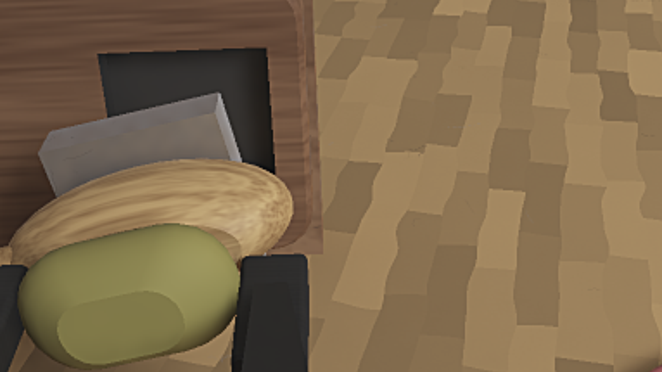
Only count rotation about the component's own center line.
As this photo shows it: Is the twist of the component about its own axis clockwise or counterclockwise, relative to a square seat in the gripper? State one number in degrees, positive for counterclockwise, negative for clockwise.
12
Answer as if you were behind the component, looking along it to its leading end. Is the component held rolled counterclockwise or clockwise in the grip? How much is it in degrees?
12° counterclockwise
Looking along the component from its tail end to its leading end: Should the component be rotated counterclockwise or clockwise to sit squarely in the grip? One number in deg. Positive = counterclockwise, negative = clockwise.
-12
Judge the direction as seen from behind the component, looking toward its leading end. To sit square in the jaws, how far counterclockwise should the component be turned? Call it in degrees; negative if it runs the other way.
-12
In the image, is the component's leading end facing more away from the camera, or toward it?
away
